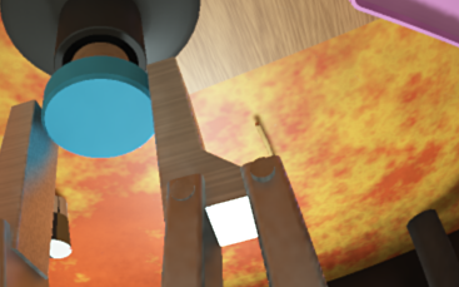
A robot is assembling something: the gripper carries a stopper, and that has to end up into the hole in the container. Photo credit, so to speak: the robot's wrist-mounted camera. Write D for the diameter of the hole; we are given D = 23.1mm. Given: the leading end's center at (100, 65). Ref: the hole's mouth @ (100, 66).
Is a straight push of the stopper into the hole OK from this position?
Yes. It's lined up and straight, so guide it straight in.
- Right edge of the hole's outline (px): (138, 65)
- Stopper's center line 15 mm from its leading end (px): (100, 100)
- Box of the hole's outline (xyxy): [61, 34, 138, 94]
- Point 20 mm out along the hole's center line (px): (100, 112)
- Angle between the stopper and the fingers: 0°

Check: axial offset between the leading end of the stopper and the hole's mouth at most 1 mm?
Yes
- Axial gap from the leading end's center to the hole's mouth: 0.0002 m
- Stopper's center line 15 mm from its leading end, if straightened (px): (100, 99)
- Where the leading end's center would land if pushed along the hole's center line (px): (100, 65)
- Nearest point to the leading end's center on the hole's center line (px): (100, 66)
